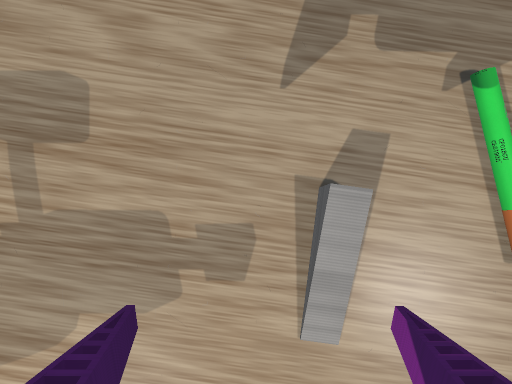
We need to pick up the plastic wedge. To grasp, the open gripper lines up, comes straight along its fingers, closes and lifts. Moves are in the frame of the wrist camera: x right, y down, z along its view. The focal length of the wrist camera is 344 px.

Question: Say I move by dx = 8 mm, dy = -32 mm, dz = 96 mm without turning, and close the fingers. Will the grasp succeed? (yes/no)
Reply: no

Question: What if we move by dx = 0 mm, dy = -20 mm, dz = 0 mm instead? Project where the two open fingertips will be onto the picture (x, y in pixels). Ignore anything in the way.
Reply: (136, 264) and (392, 265)

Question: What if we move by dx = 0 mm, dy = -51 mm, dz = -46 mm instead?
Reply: (73, 179) and (463, 183)
